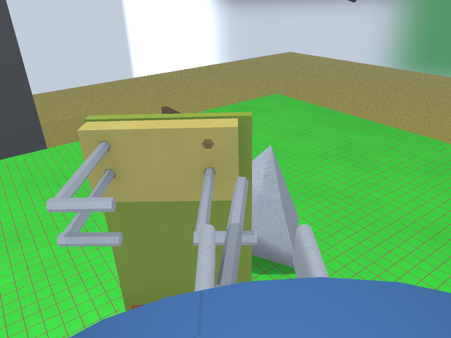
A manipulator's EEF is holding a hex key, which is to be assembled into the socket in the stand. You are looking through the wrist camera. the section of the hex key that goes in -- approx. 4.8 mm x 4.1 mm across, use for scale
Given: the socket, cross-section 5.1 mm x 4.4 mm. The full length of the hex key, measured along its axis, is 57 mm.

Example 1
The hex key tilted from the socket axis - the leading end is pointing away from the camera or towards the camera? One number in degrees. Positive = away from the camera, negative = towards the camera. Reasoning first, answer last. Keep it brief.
Leading end at (242, 181)
30 mm back along its center line: (234, 231)
If it were straight, that would be at (244, 230)
The difference has a component of 1.7 px away from the camera
At about 2.77 px/mm, that's 1.7 / 2.77 = 0.6 mm
Its rear end leans asin(0.6 / 30) = 1° that way, so its leading end points towards the camera
=> -1

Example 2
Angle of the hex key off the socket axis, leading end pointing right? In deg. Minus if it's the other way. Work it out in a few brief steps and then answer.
Leading end at (242, 181)
30 mm back along its center line: (234, 231)
If it were straight, that would be at (244, 230)
The difference has a component of 9.6 px left
At about 3.4 px/mm, that's 9.6 / 3.4 = 2.8 mm
Its rear end leans asin(2.8 / 30) = 5° that way, so its leading end points right
=> 5

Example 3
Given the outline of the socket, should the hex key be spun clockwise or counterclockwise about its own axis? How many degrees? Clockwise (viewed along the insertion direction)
counterclockwise, 2°

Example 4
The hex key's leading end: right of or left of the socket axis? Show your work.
Leading end at (242, 181), socket at (208, 144)
Gap along the axis ≈ 31.6 mm
Pushed straight in, it lands at (240, 147)
Its miss has a component of 32.8 px right
Scale that way ≈ 2.24 px/mm
Offset = 32.8 / 2.24 = 14.6 mm
=> right
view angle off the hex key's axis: 30°
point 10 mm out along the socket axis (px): (206, 153)
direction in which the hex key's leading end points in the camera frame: [0.12, -0.46, 0.88]
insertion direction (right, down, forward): [0.03, -0.45, 0.89]
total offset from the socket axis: 14.6 mm
